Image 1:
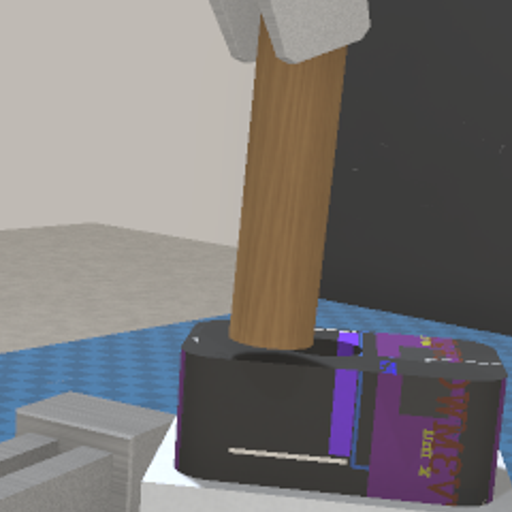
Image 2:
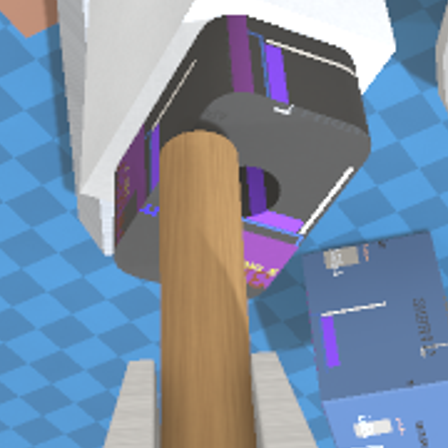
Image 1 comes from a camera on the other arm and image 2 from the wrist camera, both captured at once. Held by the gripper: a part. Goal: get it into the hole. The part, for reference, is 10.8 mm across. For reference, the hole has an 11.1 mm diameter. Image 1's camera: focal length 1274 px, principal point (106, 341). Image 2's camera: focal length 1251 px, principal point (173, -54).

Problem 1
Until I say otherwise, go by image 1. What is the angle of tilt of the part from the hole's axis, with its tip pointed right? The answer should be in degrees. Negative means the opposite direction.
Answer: -2
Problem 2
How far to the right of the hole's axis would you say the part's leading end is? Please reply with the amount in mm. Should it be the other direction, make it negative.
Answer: -6.8
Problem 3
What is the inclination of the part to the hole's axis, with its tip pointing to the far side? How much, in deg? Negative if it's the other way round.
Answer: 0
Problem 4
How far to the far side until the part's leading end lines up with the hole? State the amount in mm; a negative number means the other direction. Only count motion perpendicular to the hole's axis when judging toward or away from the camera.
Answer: 10.0
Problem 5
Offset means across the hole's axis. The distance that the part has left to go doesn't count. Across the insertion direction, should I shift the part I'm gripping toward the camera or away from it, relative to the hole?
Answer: I should shift it away from the camera.
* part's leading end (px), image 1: (270, 339)
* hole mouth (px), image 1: (321, 347)
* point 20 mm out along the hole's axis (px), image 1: (334, 200)
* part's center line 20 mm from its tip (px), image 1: (287, 184)
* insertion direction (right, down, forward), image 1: [-0.05, 0.97, 0.22]
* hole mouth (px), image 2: (242, 192)
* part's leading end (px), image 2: (198, 157)
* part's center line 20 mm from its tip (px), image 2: (202, 277)
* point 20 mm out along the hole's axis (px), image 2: (252, 306)
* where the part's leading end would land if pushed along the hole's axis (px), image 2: (198, 144)
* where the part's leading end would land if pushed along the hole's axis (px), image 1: (269, 359)
